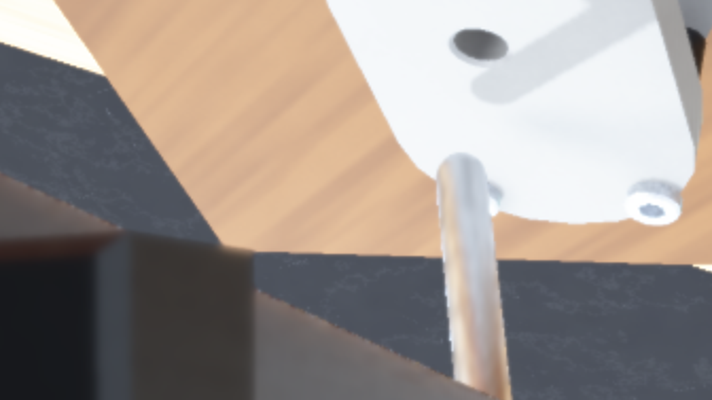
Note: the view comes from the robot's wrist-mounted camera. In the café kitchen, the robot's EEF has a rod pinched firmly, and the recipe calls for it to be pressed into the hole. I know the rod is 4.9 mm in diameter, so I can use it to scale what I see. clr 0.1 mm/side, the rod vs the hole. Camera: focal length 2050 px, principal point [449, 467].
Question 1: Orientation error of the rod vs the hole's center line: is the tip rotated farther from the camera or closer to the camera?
Farther
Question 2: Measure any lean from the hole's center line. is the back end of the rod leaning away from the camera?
no
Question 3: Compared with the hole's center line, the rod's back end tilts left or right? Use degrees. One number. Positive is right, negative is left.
14
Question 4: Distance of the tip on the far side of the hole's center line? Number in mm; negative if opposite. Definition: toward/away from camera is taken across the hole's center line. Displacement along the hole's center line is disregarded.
10.7
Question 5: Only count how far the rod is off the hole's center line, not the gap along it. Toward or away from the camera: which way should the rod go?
Toward the camera
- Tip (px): [459, 158]
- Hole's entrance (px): [480, 48]
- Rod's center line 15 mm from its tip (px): [472, 285]
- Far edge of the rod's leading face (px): [458, 165]
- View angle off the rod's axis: 51 degrees
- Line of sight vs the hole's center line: 56 degrees
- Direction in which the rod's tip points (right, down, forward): [-0.08, -0.86, 0.51]
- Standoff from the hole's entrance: 5.4 mm
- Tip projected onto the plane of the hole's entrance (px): [469, 110]
